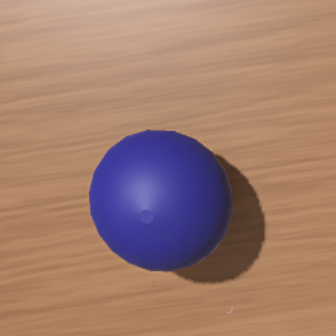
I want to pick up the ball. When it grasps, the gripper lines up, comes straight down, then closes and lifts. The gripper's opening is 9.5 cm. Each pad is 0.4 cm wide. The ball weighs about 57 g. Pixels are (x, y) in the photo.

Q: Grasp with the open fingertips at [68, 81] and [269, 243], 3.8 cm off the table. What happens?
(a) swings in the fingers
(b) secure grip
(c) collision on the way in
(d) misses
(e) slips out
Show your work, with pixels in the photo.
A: Way in: clear.
The fingers overlap it by 1.5 cm from their tips.
They meet a corner or a slope.
That's too steep for friction to hold.
Answer: e
